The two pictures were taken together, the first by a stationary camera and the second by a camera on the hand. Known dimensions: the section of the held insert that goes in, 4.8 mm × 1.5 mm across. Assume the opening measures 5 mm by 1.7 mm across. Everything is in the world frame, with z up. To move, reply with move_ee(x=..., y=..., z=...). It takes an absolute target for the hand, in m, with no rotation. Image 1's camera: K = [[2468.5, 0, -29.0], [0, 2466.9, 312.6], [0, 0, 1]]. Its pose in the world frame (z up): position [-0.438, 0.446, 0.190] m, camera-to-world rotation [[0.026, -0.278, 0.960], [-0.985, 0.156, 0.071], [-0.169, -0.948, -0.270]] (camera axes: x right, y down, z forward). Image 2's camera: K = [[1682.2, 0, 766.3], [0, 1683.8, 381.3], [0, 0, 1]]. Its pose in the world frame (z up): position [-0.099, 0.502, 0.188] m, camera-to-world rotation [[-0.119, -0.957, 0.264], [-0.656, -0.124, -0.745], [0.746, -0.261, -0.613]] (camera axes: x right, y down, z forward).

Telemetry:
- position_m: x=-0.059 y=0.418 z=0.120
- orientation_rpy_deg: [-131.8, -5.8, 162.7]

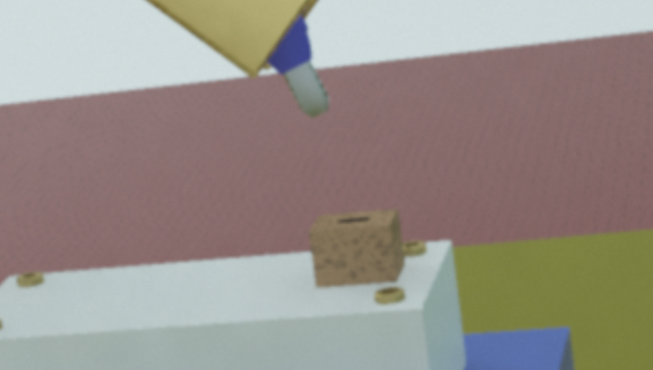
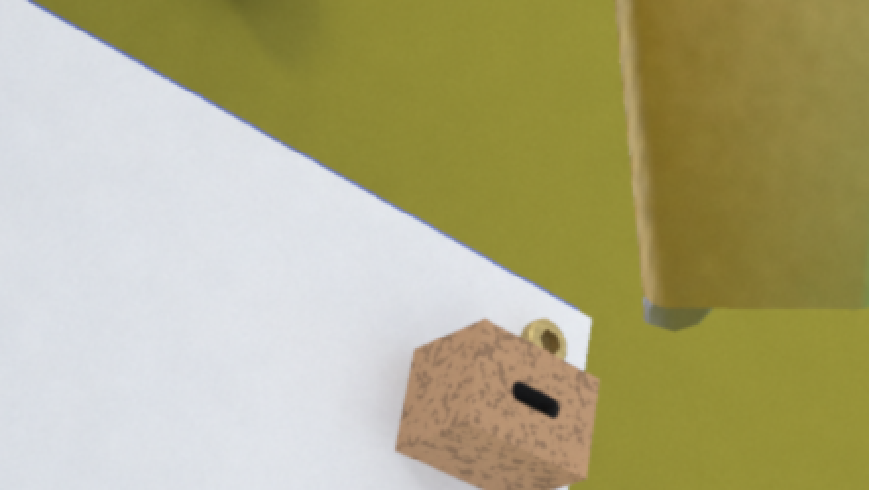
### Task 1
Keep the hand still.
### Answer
move_ee(x=-0.059, y=0.418, z=0.120)

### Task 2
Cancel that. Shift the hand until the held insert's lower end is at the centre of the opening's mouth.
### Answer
move_ee(x=-0.060, y=0.415, z=0.103)

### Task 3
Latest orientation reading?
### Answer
[-131.8, -5.8, 162.7]
